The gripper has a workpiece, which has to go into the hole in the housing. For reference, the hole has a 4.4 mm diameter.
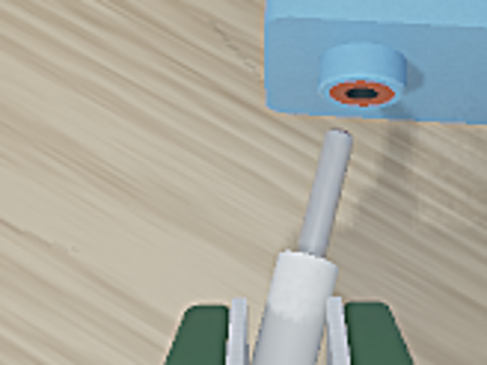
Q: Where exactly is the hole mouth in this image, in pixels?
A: (361, 93)
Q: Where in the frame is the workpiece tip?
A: (340, 133)
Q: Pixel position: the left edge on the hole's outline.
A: (345, 93)
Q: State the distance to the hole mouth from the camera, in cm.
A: 12.8 cm
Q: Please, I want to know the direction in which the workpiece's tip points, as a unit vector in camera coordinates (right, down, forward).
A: [0.25, -0.90, 0.36]
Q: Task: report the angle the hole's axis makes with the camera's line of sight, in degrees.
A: 67°
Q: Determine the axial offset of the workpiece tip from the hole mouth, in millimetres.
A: 5.1 mm
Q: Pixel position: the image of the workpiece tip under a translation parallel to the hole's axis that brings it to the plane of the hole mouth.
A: (341, 97)
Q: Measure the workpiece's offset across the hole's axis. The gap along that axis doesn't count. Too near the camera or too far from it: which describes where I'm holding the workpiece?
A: Too far from it.
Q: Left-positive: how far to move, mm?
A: -2.6 mm
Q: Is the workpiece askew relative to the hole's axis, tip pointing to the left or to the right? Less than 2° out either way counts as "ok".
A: right
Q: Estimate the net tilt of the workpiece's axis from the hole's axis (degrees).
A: 11°
